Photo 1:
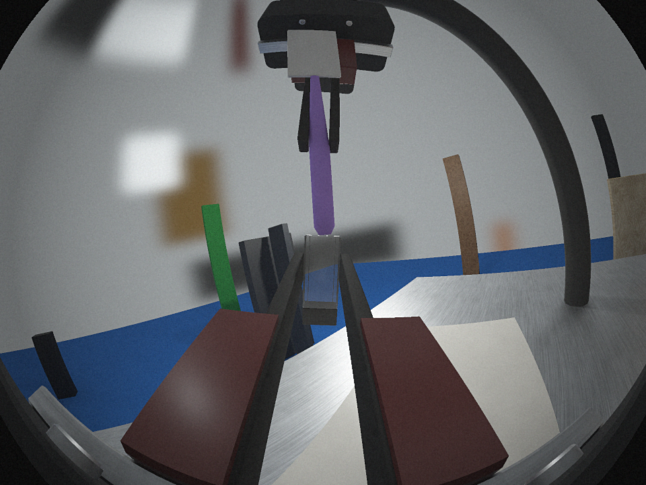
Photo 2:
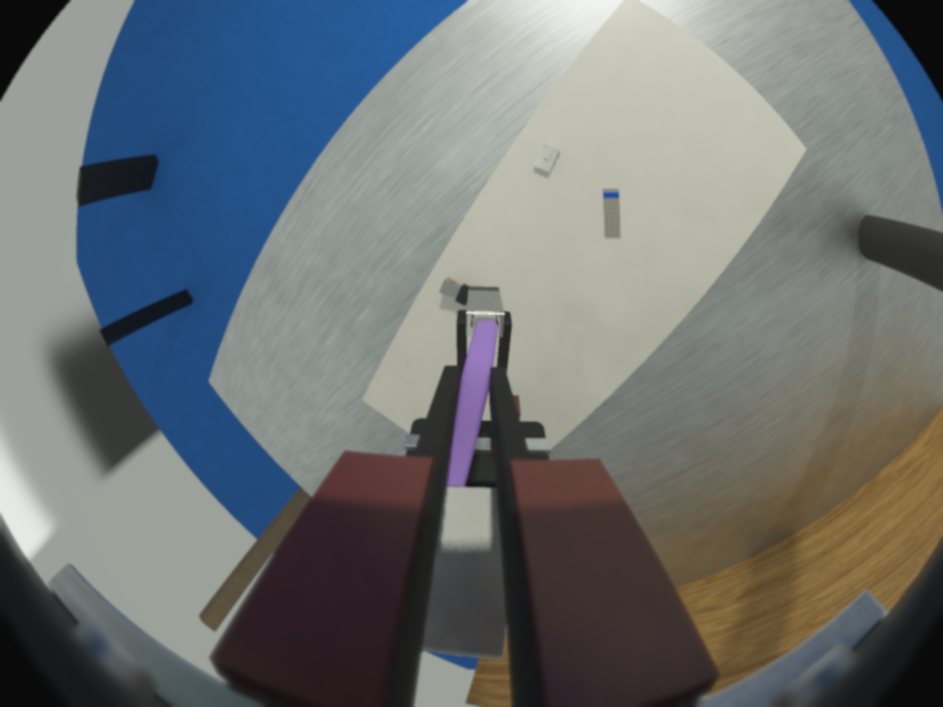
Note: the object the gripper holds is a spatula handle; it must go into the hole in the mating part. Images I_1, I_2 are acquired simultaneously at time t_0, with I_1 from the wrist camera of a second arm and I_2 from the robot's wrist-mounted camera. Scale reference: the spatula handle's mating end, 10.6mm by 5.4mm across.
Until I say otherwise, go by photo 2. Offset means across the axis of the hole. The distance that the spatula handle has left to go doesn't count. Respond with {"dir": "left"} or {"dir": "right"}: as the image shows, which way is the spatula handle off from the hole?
{"dir": "right"}

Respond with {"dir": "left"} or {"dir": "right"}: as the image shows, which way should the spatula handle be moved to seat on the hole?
{"dir": "left"}

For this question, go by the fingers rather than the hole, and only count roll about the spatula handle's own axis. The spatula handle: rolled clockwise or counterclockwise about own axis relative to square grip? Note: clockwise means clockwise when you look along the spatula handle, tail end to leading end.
Counterclockwise

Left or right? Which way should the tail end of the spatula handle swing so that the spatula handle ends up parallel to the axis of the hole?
Right

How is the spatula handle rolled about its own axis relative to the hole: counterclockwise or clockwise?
Counterclockwise

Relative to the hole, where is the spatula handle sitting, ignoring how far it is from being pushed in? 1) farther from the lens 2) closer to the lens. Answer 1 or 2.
2

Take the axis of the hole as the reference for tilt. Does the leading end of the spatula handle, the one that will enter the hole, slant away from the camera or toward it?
toward

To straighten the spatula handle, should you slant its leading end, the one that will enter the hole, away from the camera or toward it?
away
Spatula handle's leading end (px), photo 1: [324, 234]
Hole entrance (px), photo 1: [322, 235]
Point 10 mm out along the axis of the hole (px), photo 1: [323, 215]
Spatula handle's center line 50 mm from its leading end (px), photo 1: [318, 138]
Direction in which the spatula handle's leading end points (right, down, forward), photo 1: [0.06, 0.99, 0.13]
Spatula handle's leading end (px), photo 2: [487, 323]
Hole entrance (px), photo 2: [484, 325]
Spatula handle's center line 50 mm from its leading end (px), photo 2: [473, 390]
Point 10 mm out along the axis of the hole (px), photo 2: [485, 334]
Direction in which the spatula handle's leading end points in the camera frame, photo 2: [0.13, -0.52, 0.84]
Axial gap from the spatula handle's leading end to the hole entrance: 0.5 mm
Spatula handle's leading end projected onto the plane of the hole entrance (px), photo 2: [487, 322]
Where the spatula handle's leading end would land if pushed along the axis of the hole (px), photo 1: [324, 235]

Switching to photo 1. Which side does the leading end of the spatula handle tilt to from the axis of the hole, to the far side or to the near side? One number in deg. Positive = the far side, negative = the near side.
5

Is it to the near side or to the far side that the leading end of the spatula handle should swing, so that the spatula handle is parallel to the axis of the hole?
Near side
